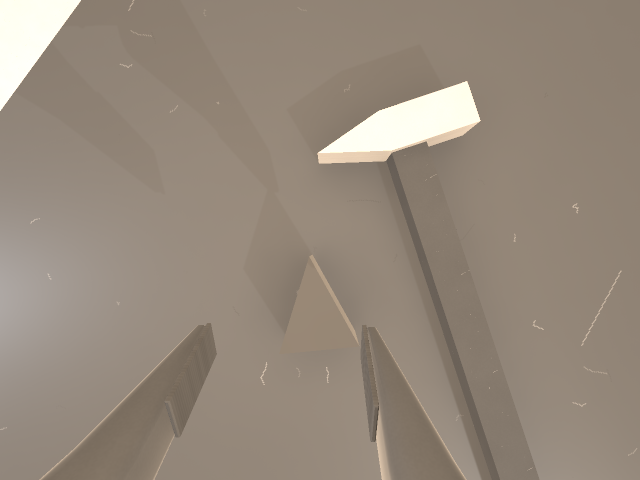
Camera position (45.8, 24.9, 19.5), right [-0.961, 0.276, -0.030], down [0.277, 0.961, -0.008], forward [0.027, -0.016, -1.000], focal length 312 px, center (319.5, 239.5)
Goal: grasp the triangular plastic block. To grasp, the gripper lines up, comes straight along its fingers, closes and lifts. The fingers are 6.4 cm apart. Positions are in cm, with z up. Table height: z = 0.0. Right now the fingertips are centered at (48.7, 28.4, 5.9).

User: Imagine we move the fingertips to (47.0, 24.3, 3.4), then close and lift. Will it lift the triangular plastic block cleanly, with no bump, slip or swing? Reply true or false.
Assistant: false
